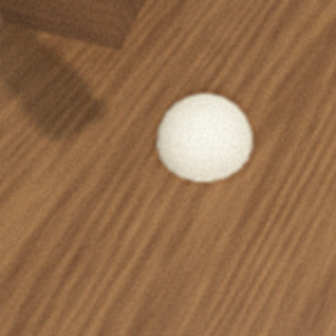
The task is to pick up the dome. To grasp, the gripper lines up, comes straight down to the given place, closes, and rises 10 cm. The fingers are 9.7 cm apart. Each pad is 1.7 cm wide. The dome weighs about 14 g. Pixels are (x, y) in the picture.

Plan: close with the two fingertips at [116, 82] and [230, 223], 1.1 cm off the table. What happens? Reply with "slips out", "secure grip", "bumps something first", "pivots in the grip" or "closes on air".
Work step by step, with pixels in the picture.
Way in: clear.
The fingers overlap it by 0.9 cm from their tips.
They meet a corner or a slope.
That's too steep for friction to hold.
Answer: slips out
